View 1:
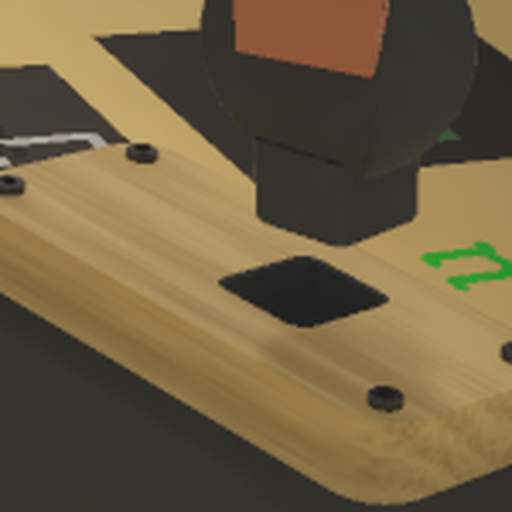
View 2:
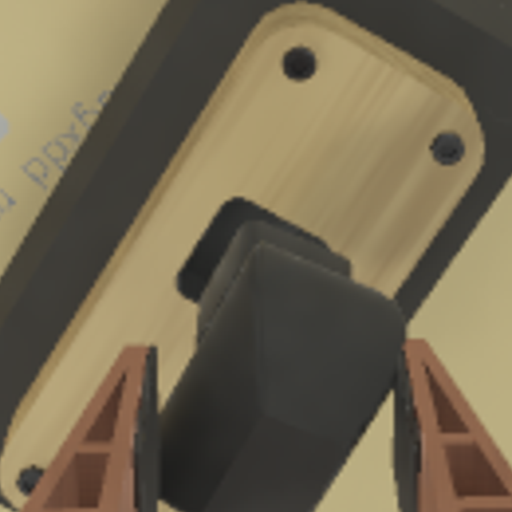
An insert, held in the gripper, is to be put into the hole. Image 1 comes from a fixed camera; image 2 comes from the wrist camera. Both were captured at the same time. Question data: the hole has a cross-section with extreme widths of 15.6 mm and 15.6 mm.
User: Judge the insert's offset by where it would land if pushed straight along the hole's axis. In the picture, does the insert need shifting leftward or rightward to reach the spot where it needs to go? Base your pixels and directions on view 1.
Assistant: It needs shifting leftward.
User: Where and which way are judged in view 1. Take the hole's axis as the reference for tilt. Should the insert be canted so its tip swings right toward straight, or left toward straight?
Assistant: Left
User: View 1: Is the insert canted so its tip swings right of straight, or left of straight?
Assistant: Right
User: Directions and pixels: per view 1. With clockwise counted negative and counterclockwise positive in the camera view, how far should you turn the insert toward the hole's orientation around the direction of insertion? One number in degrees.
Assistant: -5°
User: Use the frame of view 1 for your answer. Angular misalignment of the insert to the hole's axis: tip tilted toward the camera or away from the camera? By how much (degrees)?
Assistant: toward, 2 degrees
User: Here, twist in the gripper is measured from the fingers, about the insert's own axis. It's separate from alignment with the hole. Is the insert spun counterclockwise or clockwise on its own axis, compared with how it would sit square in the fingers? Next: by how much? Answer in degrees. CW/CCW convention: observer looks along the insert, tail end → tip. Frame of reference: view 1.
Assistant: clockwise, 27 degrees
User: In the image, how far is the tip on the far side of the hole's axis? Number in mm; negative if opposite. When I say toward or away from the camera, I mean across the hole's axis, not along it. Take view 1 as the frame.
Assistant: -3.7
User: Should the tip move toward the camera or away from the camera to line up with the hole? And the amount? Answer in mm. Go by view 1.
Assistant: away, 3.7 mm
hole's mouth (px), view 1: [303, 290]
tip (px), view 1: [336, 218]
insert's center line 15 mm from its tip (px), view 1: [337, 99]
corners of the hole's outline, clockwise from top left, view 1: [214, 281], [307, 254], [393, 300], [300, 329]
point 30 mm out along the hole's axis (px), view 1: [327, 62]
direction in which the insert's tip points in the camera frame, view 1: [-0.03, 0.91, 0.42]
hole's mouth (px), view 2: [253, 268]
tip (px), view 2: [275, 283]
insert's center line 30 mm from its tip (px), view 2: [273, 440]
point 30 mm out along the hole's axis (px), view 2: [250, 389]
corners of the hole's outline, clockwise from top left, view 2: [231, 193], [334, 249], [273, 341], [171, 288]
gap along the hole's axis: 11.7 mm
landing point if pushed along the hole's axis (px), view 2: [275, 242]
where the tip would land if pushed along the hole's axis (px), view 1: [327, 306]
